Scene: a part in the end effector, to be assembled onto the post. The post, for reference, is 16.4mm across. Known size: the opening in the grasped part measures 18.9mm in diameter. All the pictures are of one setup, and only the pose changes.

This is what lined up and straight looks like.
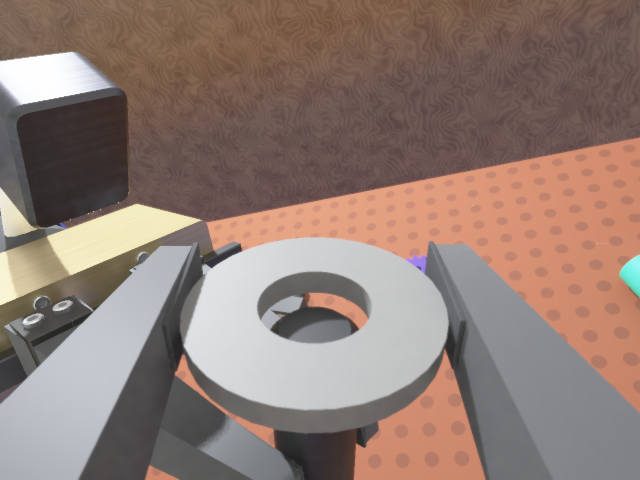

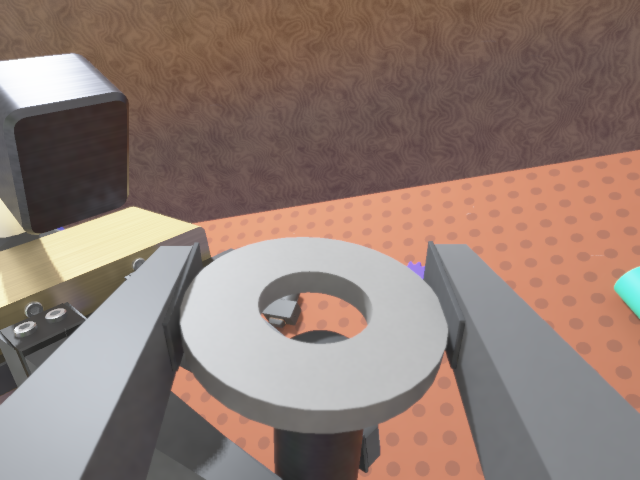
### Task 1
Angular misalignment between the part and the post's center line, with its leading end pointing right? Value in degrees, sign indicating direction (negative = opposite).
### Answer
-2.5
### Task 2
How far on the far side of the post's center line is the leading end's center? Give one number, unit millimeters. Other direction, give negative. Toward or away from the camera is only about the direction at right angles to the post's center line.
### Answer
4
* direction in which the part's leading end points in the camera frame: [-0.08, 0.86, 0.51]

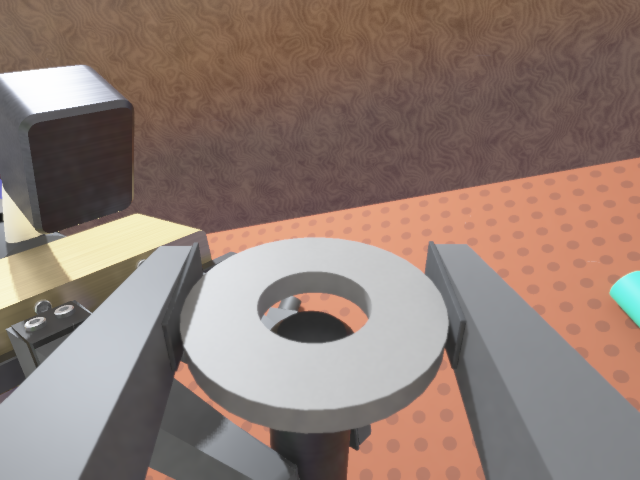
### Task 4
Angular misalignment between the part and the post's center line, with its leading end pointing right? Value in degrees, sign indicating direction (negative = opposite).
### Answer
1.2
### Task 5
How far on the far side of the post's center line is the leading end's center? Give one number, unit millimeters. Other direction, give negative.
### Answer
-3
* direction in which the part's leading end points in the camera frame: [0.00, 0.86, 0.51]
